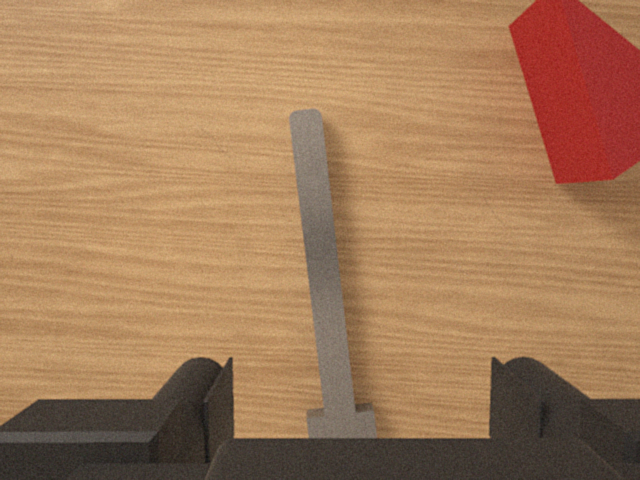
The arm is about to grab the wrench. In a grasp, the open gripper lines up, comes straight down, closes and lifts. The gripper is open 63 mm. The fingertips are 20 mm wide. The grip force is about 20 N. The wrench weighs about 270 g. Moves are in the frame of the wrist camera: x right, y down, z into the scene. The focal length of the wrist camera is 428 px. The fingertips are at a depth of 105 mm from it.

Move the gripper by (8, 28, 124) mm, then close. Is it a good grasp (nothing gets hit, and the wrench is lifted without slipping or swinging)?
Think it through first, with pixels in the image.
Open fingertips: (295, 363) and (413, 363)
Their height above the table: 3 mm
Way in: clear.
The fingers overlap it by 6 mm from their tips.
Width at the pads: 19 mm
Once gripped, the pads press on it head-on.
Weight: about 270 g
Center of mass: (328, 317), 26 mm horizontally from the middle of where it's gripped
The pads can hold that.
Answer: Yes.

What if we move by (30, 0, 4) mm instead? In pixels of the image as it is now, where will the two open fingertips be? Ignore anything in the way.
(353, 391) and (601, 391)

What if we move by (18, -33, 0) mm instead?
(307, 263) and (563, 263)

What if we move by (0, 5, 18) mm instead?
(246, 392) and (465, 391)

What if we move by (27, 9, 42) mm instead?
(337, 378) and (521, 378)

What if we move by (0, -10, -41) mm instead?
(179, 426) and (597, 426)
